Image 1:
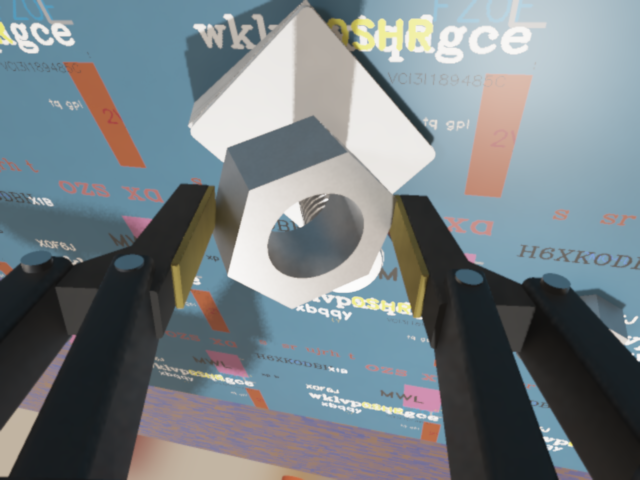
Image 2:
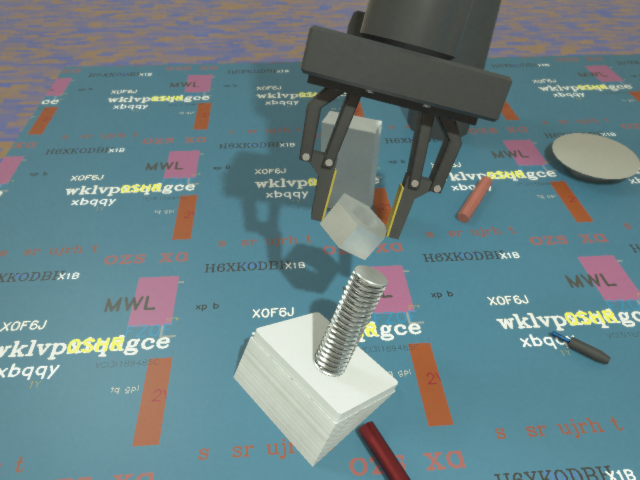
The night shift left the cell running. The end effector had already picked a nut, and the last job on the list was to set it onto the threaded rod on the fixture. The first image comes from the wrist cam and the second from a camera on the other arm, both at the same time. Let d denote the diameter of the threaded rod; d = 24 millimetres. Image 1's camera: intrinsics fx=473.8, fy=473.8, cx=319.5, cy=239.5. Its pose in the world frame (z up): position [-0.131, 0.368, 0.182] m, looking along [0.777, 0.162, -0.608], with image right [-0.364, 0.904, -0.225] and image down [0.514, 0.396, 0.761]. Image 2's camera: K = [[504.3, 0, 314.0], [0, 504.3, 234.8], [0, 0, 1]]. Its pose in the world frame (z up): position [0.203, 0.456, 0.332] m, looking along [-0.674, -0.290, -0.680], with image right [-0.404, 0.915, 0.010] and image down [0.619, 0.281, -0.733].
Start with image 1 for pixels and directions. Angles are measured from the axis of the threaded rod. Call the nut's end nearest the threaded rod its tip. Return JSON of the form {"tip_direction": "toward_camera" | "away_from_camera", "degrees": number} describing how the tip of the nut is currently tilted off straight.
{"tip_direction": "toward_camera", "degrees": 9}
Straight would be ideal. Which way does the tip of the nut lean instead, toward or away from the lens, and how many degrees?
Toward the lens, 9°
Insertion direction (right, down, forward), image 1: [-0.12, -0.53, 0.84]
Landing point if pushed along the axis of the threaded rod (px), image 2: (341, 245)
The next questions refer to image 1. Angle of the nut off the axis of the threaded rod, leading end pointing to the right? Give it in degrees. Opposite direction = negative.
-13
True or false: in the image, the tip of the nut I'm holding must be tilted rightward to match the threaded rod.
True
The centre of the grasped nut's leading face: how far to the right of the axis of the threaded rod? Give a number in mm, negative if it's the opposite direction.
-12
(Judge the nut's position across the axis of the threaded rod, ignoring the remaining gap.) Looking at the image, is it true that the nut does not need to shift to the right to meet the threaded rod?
No
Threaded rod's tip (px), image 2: (371, 274)
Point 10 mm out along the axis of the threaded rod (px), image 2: (377, 261)
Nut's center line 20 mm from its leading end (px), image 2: (363, 215)
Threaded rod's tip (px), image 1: (347, 265)
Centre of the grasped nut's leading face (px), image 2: (345, 236)
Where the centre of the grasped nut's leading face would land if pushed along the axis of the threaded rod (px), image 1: (287, 182)
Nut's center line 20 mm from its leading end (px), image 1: (316, 237)
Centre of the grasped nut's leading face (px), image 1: (288, 193)
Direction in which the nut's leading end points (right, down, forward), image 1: [-0.37, -0.58, 0.73]
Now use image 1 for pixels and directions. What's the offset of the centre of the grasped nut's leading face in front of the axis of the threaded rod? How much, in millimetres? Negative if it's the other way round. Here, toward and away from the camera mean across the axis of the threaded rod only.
33
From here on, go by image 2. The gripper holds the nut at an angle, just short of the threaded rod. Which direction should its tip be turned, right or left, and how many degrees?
Right, 16 degrees
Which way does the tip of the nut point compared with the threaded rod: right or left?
Left
